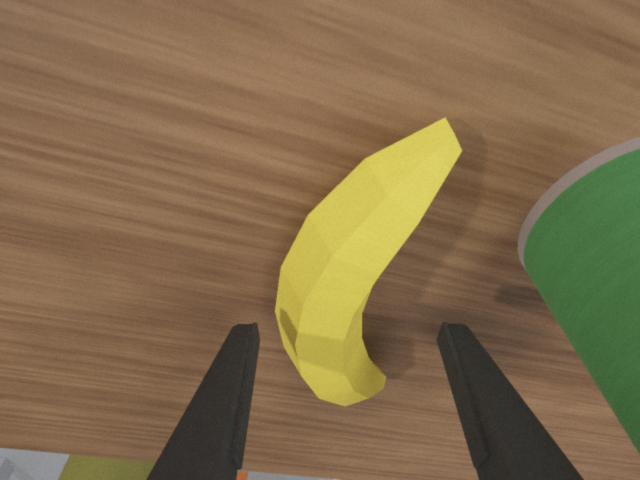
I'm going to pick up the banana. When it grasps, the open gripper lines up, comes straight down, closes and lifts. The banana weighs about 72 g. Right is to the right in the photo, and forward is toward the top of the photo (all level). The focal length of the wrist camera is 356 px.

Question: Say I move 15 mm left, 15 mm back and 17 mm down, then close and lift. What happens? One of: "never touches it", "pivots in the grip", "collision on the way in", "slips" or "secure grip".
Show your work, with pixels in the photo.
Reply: Open fingertips: (229, 316) and (380, 315)
Their height above the table: 10 mm
Way in: clear.
The fingers overlap it by 18 mm from their tips.
Width at the pads: 31 mm
Once gripped, the pads press on it head-on.
Weight: about 72 g
Center of mass: (339, 310), 9 mm horizontally from the middle of where it's gripped
The pads can hold that.
Answer: secure grip
